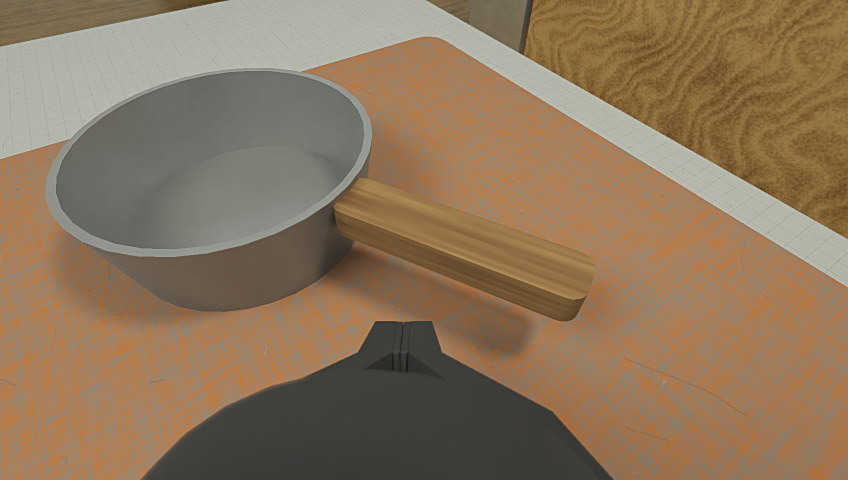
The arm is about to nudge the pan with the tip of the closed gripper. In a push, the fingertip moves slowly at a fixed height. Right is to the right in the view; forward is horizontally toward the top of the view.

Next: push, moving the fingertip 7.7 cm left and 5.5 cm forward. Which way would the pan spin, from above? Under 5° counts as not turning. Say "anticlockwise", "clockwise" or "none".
clockwise
